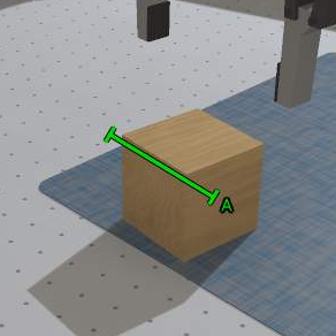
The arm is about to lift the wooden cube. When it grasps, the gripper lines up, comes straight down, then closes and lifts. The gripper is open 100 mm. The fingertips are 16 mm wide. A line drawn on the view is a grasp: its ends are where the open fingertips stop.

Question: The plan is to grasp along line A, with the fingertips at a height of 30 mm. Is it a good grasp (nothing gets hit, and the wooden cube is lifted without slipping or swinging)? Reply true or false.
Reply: false
